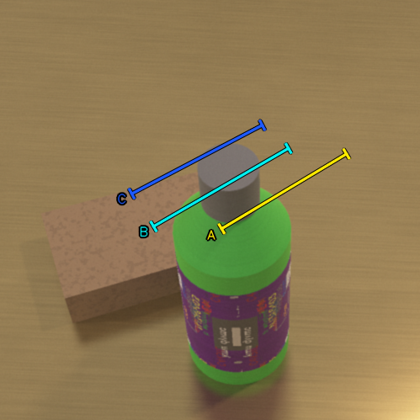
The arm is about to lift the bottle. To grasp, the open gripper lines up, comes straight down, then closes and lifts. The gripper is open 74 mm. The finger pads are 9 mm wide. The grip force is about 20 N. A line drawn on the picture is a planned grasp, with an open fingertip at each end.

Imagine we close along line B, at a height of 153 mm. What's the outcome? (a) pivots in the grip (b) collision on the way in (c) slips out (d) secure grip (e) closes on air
d
